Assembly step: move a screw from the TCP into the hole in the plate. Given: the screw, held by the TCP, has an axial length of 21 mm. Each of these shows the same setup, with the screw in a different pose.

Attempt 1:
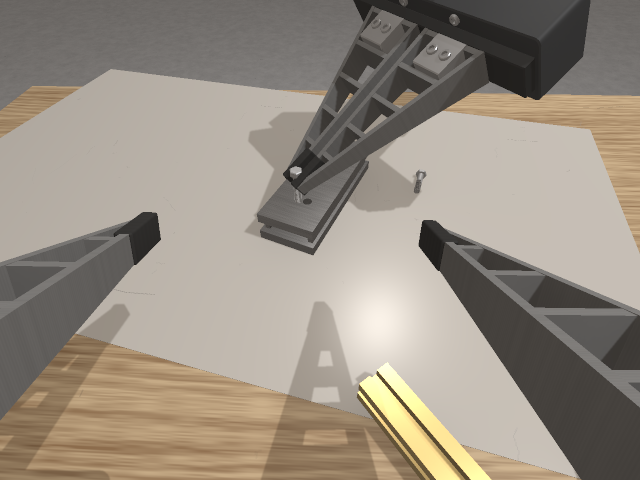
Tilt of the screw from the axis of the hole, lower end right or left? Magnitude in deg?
right, 0.6°

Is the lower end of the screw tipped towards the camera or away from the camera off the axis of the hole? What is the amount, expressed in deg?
away, 0.5°

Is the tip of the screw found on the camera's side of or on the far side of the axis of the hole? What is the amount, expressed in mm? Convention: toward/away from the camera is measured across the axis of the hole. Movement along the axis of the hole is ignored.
camera's side, 3.7 mm

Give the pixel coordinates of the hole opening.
[307, 201]

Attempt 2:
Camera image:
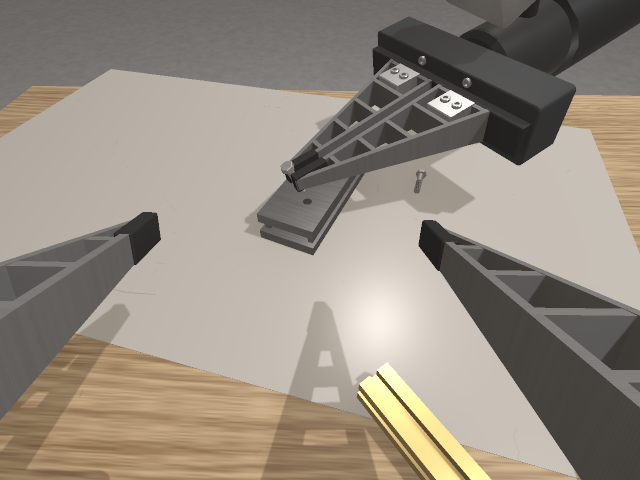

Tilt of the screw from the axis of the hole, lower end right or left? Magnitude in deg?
right, 21.3°

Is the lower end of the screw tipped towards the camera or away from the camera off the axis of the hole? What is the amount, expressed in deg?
away, 11.8°

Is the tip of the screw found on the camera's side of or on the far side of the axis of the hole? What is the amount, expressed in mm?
camera's side, 3.5 mm

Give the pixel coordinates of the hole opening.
[307, 201]

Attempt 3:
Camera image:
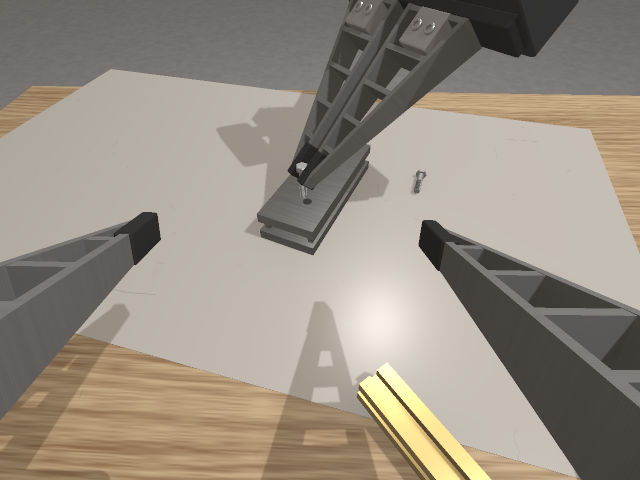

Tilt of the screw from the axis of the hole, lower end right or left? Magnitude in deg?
right, 0.1°

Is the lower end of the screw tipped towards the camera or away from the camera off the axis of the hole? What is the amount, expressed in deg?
away, 0.1°

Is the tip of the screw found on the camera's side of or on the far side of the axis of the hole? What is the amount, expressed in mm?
far side, 3.6 mm

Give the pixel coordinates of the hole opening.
[307, 201]

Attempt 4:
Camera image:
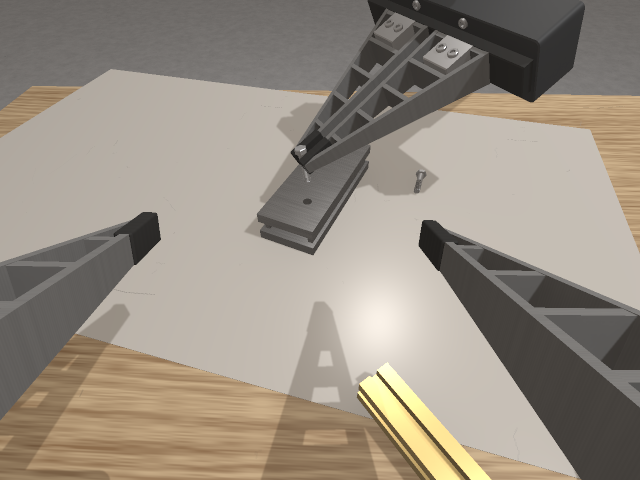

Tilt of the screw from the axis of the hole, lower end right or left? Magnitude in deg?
right, 9.5°

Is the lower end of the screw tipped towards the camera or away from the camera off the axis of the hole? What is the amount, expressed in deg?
towards, 4.9°

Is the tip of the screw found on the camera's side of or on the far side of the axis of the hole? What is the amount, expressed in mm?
far side, 10.1 mm

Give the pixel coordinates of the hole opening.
[307, 201]

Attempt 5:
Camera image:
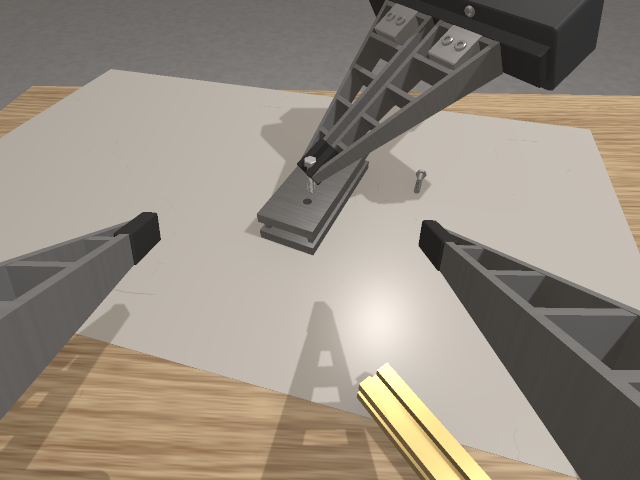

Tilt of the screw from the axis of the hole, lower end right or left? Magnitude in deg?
0.0°

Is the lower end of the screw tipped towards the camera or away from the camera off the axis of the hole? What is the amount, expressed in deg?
0.0°

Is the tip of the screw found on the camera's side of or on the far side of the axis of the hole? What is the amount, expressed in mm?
far side, 1.4 mm

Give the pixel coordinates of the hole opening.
[307, 201]

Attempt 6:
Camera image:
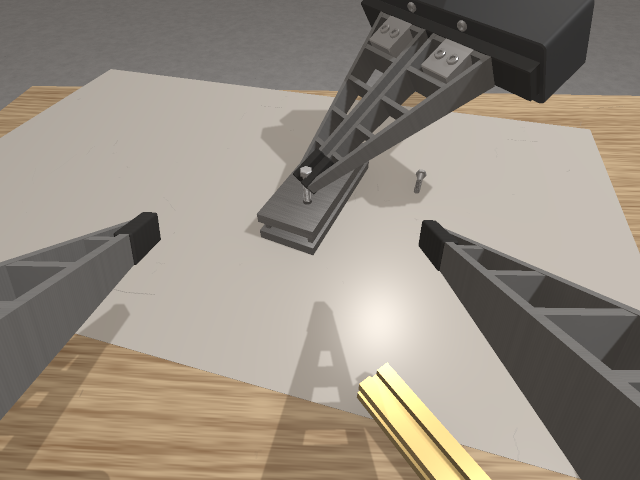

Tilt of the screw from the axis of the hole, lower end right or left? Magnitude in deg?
0.0°

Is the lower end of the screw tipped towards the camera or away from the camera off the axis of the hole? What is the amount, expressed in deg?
0.0°

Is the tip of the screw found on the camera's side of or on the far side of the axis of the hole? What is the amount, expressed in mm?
0.0 mm

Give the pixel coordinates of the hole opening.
[307, 201]

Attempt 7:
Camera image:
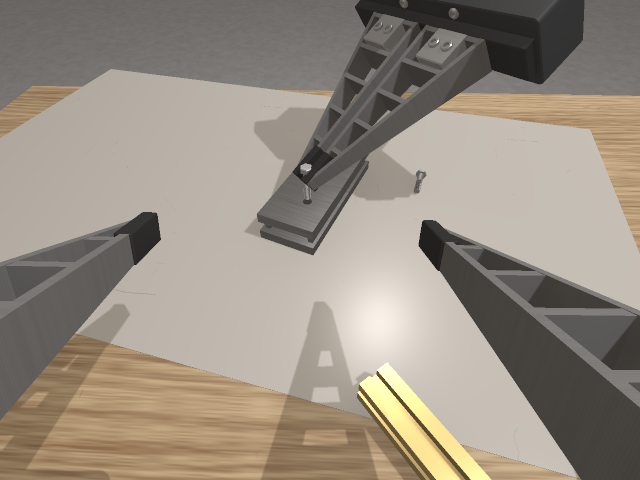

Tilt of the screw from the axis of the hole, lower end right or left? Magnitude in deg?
0.0°

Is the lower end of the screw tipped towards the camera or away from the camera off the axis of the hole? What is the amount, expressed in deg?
away, 0.1°

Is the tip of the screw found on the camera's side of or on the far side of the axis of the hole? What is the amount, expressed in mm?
far side, 0.1 mm

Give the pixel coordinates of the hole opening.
[307, 201]

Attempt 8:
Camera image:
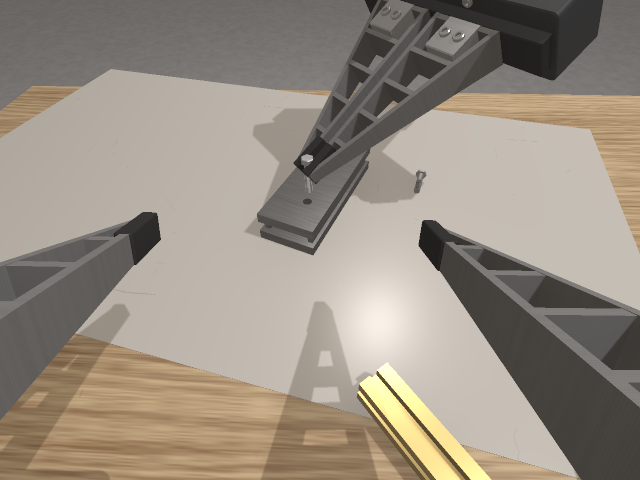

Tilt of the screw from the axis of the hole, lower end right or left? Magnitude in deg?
right, 0.7°

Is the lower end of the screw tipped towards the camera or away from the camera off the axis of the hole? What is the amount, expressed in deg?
towards, 1.3°

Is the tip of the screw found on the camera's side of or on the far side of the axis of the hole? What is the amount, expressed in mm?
camera's side, 2.7 mm

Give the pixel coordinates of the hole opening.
[307, 201]
